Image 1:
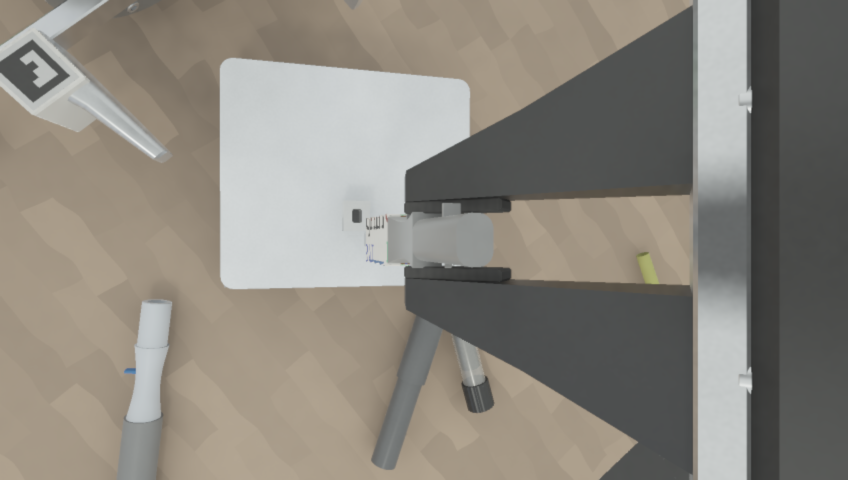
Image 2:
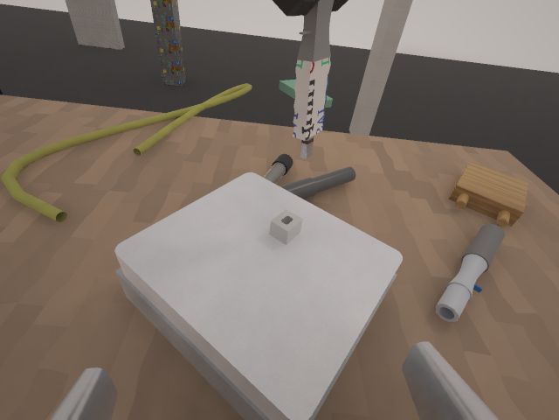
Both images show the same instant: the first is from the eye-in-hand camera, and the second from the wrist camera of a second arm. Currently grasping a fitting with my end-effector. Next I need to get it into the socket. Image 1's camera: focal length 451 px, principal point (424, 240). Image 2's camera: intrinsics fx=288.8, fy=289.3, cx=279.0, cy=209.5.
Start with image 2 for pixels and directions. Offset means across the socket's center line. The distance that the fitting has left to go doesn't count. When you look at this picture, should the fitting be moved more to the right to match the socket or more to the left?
left
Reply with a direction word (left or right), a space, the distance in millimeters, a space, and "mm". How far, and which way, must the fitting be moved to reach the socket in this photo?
left 3.3 mm
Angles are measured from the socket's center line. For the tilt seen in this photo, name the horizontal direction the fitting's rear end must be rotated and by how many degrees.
Right, 5°
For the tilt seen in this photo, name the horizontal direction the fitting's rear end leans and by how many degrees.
Left, 5°
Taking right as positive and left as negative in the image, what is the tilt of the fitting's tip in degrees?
5°
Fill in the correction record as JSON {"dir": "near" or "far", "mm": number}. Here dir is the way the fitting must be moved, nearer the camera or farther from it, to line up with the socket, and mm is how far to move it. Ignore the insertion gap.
{"dir": "near", "mm": 7.2}
